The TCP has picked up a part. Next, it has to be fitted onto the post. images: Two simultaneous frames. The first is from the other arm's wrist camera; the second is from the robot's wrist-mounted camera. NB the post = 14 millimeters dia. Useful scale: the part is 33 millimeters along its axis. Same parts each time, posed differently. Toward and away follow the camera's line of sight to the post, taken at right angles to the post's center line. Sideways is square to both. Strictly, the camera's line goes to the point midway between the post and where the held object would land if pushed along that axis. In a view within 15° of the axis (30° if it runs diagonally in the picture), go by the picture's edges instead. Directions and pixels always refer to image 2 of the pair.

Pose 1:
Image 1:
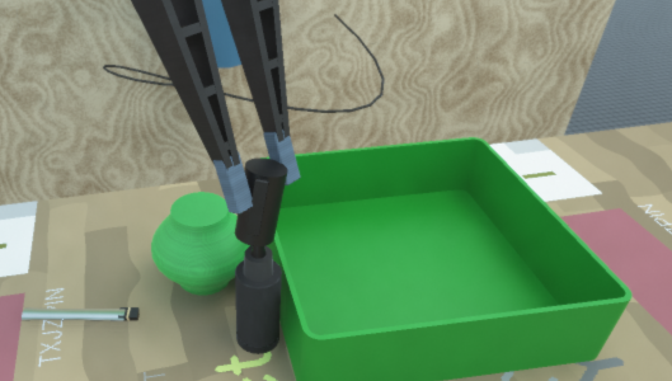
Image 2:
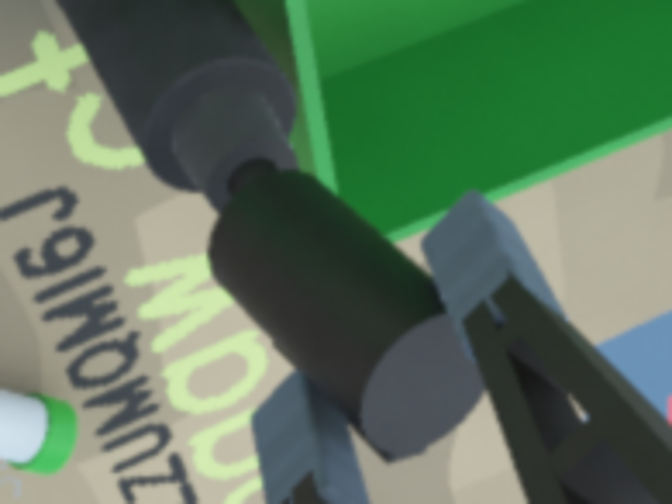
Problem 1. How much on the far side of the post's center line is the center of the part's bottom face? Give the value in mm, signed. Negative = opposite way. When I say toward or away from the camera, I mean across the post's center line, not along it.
-0.9

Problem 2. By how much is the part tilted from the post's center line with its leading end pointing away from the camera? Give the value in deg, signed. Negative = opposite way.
+3

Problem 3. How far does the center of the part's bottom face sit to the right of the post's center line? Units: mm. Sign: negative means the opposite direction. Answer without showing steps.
-1.7

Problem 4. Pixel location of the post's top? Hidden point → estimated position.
(274, 215)

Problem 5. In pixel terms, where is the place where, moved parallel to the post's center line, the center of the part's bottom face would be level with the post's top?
(260, 218)

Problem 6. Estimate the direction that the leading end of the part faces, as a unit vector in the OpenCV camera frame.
[-0.52, -0.48, 0.71]

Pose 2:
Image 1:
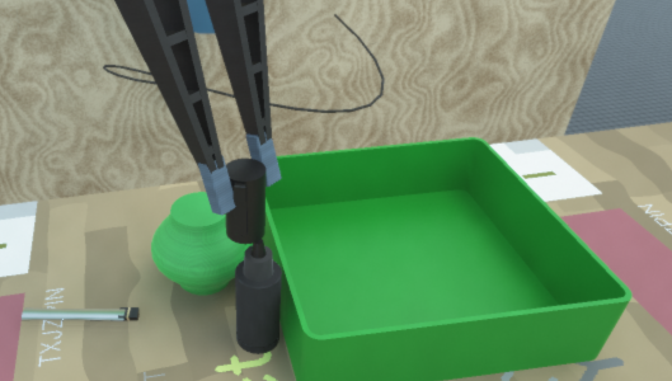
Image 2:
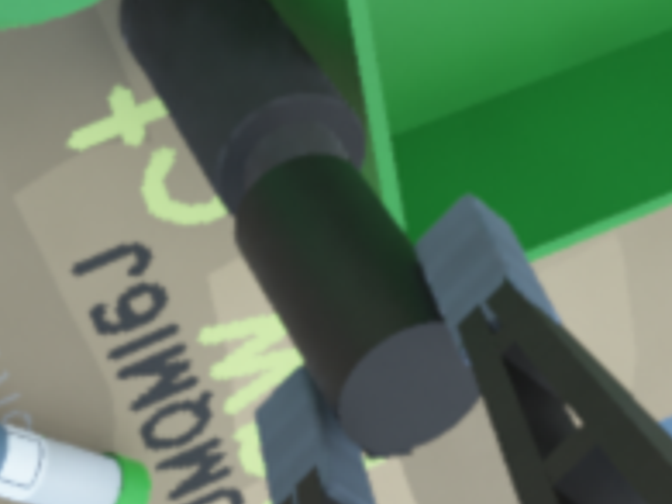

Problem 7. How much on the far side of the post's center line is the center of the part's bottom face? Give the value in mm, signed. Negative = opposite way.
-8.2

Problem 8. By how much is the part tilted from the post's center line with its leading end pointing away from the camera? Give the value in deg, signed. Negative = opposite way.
0

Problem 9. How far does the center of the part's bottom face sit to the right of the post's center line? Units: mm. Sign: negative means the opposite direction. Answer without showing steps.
-2.5

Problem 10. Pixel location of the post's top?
(345, 243)

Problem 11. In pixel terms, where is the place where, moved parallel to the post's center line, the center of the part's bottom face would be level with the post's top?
(300, 213)

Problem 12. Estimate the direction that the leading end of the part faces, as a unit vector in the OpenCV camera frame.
[-0.36, -0.56, 0.74]

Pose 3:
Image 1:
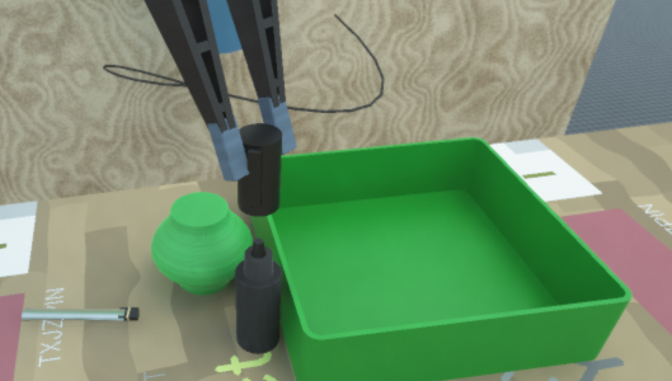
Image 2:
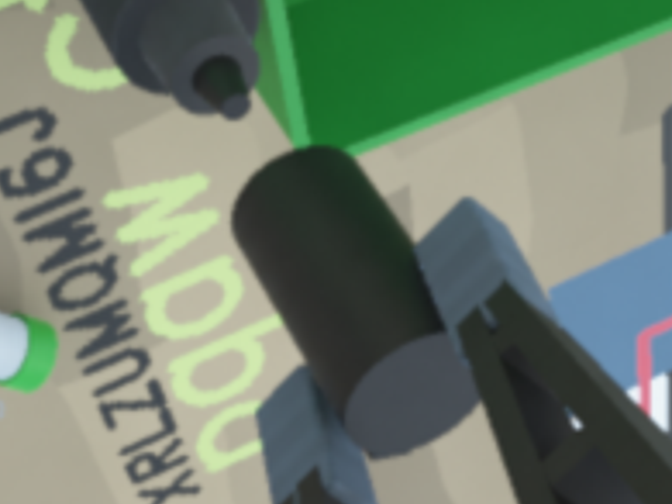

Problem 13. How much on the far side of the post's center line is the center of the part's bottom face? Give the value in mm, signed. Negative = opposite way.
0.0

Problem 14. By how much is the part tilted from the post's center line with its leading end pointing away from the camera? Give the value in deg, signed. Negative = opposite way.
0

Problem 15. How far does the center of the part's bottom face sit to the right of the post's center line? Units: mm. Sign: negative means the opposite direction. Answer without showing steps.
0.0

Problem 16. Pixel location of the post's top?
(236, 107)

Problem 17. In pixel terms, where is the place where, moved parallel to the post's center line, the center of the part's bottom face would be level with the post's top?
(236, 107)

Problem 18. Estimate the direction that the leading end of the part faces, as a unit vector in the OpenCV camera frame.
[-0.39, -0.62, 0.68]

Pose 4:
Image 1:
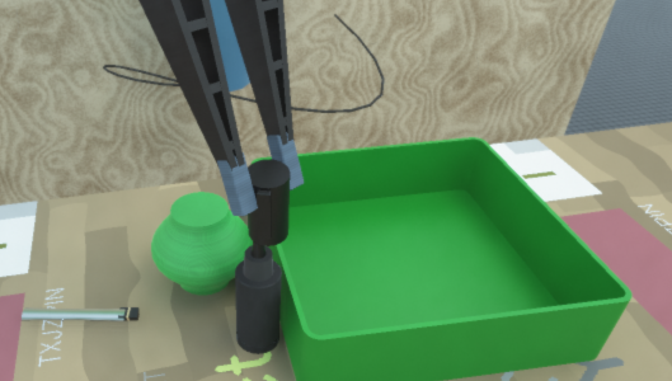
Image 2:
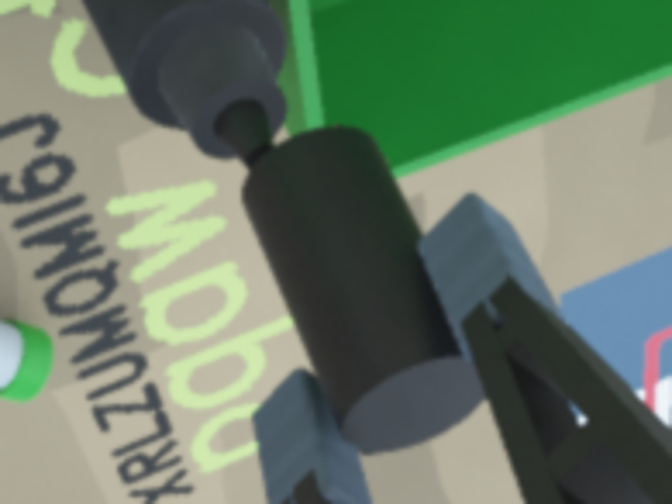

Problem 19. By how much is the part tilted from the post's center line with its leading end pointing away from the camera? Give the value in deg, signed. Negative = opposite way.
-6

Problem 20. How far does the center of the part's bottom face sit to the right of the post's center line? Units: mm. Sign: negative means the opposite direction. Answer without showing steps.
+4.1

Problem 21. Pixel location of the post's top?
(261, 158)

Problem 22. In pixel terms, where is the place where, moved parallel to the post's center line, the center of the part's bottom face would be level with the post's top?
(294, 148)

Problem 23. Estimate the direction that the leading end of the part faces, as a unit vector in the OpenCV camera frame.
[-0.34, -0.76, 0.55]

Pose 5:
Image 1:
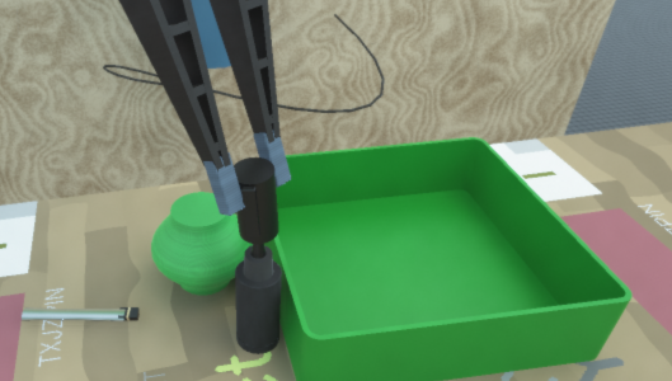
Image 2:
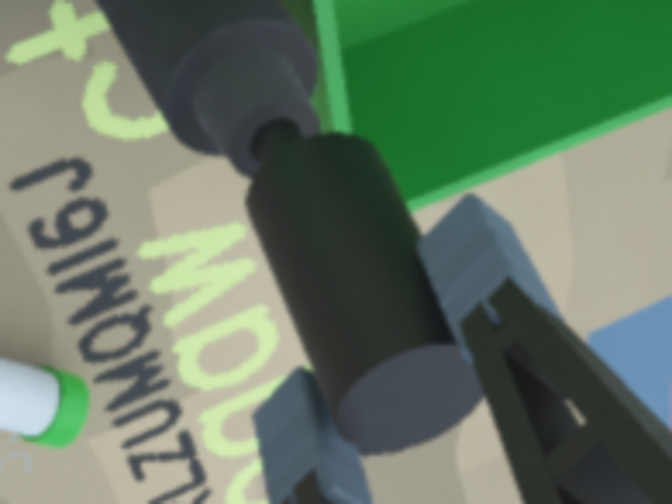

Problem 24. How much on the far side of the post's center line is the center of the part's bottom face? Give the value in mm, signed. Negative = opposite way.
-1.6

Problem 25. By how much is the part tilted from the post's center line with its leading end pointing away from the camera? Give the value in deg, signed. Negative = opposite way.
-2

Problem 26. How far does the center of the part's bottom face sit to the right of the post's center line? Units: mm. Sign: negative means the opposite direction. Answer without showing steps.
+1.0

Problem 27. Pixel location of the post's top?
(298, 175)

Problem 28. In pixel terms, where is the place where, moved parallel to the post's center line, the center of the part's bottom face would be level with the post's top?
(299, 163)

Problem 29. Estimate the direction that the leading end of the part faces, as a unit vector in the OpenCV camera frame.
[-0.31, -0.70, 0.64]
